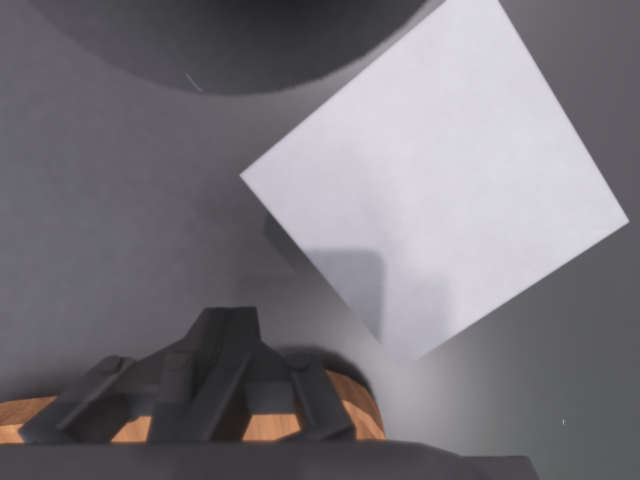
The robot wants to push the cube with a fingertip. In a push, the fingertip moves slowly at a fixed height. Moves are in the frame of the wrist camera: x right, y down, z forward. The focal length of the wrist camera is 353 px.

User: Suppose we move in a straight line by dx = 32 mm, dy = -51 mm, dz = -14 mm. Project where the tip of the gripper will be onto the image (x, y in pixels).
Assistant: (347, 130)

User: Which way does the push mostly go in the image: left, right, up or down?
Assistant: up

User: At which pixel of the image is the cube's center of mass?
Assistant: (405, 184)

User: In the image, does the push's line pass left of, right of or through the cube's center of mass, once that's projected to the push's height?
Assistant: Left of it

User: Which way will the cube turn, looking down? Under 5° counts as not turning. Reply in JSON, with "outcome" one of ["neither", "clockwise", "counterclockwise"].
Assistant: {"outcome": "clockwise"}

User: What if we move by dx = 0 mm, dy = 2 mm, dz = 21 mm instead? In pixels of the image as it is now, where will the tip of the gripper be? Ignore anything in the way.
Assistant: (248, 314)

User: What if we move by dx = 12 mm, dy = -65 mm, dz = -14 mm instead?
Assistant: (266, 70)

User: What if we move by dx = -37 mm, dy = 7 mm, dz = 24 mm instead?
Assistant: (146, 325)

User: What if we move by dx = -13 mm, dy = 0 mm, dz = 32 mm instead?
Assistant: (220, 301)
